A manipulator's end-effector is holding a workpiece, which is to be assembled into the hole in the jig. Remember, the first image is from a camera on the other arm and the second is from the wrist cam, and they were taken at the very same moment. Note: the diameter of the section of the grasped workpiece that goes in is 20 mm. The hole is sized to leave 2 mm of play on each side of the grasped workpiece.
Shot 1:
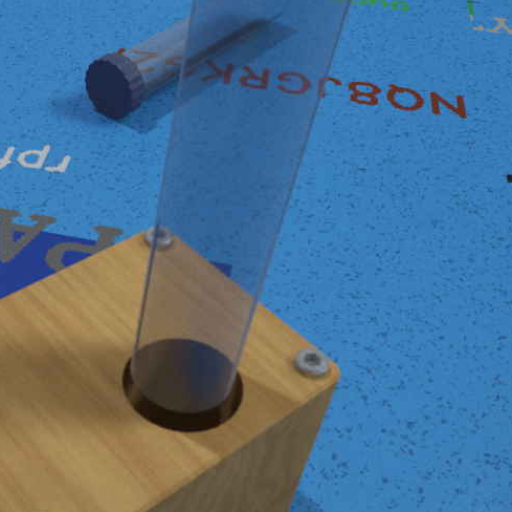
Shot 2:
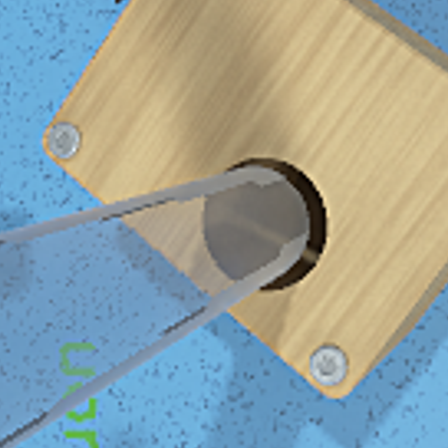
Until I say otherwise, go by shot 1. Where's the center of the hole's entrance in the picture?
(182, 382)
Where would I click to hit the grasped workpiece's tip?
(180, 375)
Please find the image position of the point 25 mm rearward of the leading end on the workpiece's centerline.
(203, 280)
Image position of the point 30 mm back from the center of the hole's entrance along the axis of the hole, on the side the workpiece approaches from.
(202, 271)
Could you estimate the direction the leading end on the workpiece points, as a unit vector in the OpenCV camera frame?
[-0.07, 0.72, 0.69]
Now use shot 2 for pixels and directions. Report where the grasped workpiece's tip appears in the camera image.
(256, 222)
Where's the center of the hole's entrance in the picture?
(263, 224)
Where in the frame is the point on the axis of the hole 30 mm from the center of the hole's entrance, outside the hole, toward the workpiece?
(198, 243)
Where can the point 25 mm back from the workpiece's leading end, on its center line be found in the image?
(205, 244)
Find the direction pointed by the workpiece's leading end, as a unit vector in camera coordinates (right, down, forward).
[0.30, 0.01, 0.95]
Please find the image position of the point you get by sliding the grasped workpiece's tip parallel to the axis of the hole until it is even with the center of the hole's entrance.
(261, 220)
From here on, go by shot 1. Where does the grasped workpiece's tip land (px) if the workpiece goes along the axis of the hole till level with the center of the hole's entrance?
(179, 383)
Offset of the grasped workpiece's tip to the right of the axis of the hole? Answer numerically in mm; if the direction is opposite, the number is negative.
-1
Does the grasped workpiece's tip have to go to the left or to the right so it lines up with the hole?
right
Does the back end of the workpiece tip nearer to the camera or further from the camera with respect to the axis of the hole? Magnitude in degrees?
1 degree further
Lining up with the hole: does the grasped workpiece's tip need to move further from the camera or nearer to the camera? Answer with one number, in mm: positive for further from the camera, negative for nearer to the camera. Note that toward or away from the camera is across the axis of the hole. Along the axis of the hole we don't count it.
0
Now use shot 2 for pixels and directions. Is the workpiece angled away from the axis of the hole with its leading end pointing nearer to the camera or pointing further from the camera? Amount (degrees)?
1 degree further
